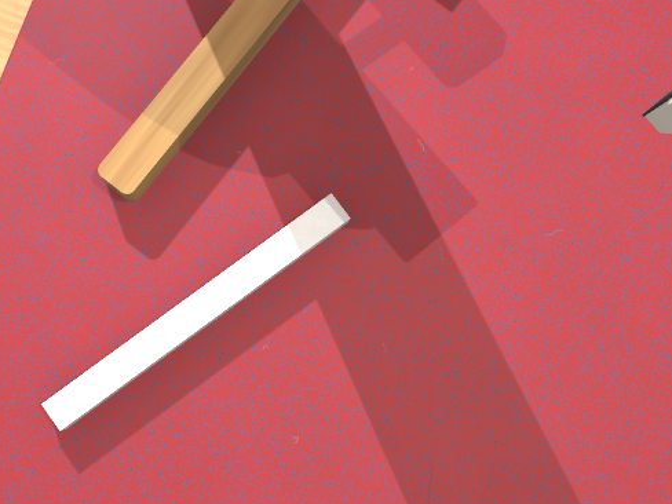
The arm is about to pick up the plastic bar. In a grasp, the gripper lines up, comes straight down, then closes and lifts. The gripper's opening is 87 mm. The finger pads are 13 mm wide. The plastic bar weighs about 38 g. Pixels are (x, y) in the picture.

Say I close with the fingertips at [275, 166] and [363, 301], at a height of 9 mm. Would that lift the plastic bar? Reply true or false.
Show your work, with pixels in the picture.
Way in: clear.
The fingers overlap it by 4 mm from their tips.
Width at the pads: 17 mm
Once gripped, the pads press on it head-on.
Weight: about 38 g
Center of mass: [198, 310], 77 mm horizontally from the middle of where it's gripped
The pads can hold that.
Answer: true
